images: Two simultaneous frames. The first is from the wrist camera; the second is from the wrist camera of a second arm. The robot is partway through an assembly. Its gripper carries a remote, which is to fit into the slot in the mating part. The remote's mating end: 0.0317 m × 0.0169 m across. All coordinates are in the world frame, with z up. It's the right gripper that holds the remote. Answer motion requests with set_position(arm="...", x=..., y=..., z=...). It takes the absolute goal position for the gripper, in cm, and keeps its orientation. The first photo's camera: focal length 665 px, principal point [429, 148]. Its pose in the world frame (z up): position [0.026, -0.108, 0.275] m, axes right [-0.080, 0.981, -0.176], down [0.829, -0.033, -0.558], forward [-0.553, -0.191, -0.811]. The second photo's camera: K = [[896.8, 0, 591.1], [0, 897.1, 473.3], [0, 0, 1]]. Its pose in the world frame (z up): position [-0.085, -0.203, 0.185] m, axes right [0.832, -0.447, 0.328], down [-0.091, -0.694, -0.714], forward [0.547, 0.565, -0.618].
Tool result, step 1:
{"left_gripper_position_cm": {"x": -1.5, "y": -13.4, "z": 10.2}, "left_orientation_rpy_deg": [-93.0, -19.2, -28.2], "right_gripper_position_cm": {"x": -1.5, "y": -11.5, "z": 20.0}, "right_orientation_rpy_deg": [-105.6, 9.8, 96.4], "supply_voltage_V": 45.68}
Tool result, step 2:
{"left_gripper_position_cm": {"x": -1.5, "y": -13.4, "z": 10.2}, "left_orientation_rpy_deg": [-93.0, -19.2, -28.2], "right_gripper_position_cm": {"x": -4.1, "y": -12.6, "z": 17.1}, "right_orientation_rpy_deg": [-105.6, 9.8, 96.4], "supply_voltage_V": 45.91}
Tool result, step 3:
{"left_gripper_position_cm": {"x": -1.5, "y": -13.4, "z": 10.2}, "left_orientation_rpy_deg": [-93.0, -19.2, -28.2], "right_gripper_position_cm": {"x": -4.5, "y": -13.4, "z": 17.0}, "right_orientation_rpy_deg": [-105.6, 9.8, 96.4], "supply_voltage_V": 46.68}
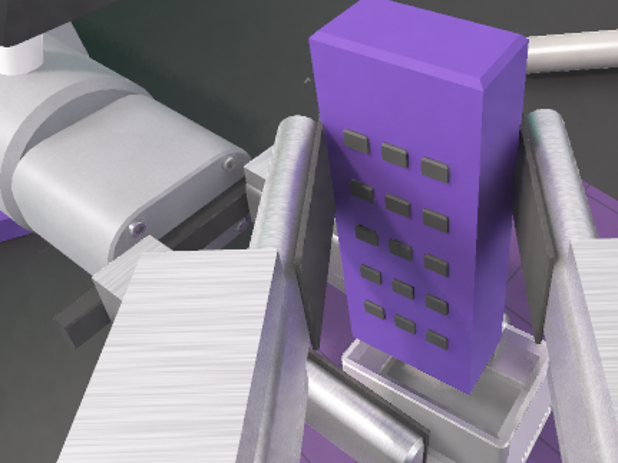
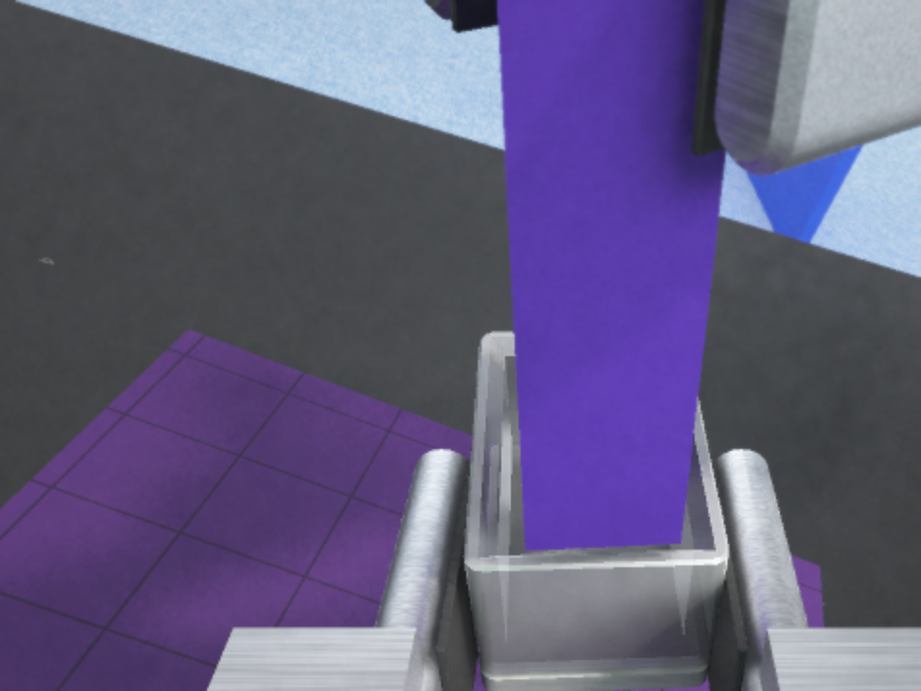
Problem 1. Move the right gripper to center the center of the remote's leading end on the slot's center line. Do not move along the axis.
set_position(arm="right", x=-4.2, y=-12.8, z=17.0)
